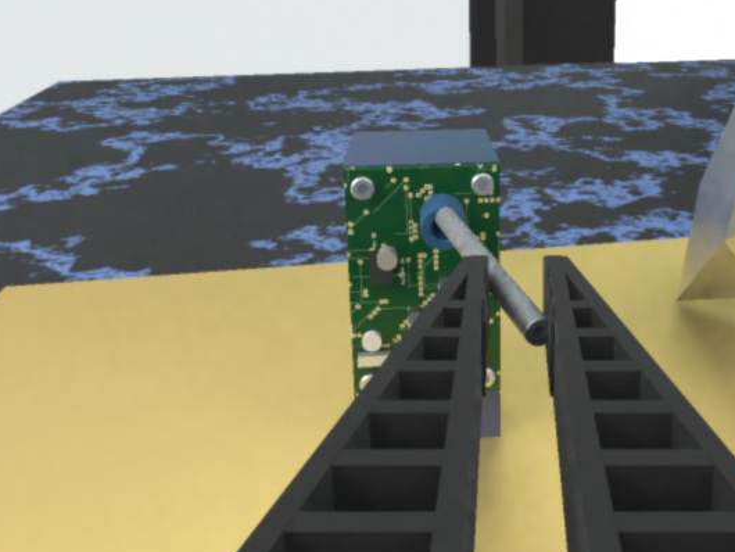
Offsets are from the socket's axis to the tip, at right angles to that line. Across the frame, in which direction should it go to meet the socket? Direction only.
left

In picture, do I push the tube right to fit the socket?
No

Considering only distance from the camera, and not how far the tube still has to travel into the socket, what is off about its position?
It is too close to the camera

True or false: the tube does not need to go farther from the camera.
False

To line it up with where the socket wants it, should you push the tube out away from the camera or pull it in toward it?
Push out

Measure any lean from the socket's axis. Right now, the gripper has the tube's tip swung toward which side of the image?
Left

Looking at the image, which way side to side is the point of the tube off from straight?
Left

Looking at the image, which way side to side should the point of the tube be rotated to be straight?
Right
